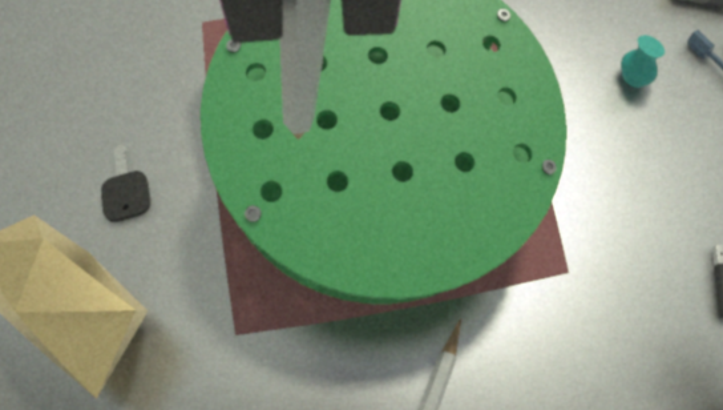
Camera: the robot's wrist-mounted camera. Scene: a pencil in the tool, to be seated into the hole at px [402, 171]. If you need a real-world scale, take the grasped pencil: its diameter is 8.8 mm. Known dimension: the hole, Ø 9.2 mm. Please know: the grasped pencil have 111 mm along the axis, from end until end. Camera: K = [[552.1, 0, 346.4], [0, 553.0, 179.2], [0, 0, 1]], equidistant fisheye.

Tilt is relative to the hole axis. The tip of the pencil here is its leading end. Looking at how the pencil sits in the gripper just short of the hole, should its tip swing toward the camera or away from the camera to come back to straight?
Its tip should swing 4° toward the camera.

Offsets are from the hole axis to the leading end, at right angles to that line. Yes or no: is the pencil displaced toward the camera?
Yes

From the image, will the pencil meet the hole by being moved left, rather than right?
No

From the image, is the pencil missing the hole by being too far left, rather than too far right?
Yes

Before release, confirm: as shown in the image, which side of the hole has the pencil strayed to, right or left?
Left

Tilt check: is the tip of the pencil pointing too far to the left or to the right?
left
